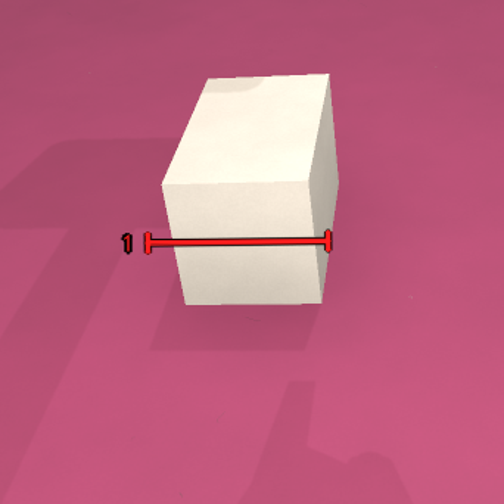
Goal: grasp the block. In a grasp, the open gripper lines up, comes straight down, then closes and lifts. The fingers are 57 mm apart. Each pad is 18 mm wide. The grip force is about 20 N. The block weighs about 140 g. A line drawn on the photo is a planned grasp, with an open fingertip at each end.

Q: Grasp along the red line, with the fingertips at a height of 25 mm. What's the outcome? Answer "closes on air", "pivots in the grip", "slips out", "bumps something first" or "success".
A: success
